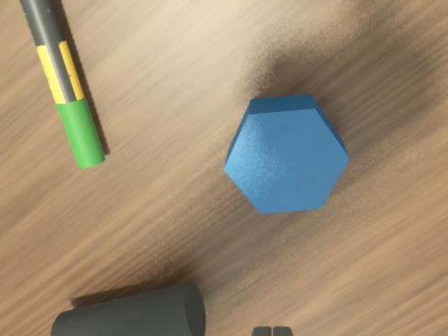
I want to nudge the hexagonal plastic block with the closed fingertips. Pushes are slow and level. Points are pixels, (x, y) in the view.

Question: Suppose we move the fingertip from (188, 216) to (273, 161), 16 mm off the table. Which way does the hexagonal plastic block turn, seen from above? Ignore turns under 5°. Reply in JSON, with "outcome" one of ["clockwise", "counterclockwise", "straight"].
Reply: {"outcome": "straight"}
